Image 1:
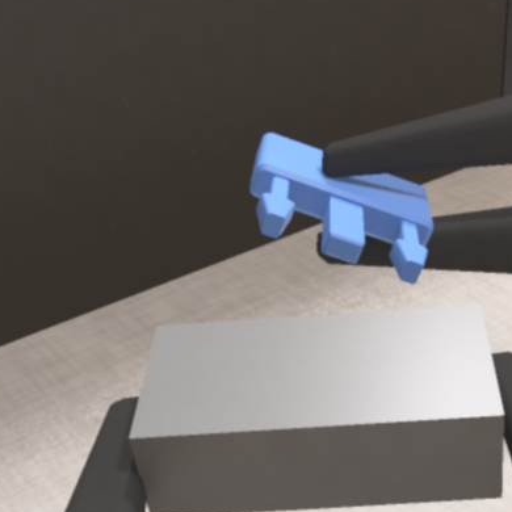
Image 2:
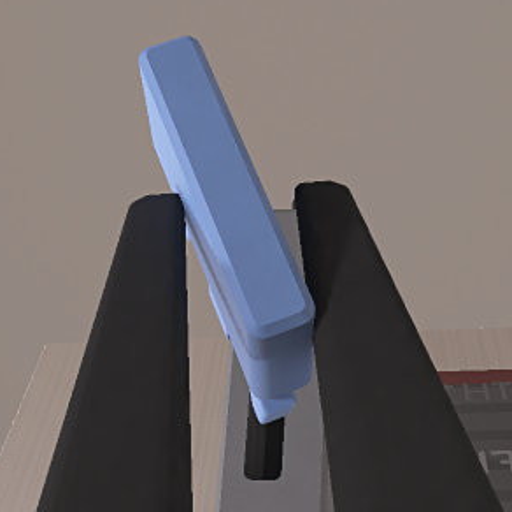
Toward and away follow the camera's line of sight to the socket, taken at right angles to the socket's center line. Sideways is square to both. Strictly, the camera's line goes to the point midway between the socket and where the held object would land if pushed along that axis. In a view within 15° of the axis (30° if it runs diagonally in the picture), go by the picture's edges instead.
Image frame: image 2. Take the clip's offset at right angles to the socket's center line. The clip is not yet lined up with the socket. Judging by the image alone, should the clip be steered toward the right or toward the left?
Toward the right
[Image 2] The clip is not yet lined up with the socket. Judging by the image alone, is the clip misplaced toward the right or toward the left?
Toward the left
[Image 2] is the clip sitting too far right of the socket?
no
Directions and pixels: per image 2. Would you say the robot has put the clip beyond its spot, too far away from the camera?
No
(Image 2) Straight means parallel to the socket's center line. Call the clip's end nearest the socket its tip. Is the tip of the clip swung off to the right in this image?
No.
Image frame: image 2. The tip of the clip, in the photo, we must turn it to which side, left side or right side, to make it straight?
right
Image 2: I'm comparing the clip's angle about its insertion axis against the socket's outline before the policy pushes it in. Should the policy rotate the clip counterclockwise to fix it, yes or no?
No.
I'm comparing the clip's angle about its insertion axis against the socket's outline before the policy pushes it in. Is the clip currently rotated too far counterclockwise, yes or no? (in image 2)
Yes.
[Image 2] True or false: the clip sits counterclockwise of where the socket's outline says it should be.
True.
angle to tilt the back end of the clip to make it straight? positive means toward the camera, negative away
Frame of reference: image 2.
-2°
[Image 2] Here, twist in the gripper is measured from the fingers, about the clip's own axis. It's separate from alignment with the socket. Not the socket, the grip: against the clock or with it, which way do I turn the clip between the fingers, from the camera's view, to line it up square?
with
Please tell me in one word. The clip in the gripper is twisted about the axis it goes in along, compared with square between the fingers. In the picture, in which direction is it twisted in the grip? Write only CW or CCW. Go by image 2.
CCW
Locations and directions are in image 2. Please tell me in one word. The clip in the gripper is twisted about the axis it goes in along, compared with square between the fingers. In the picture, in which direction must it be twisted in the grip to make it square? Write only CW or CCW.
CW
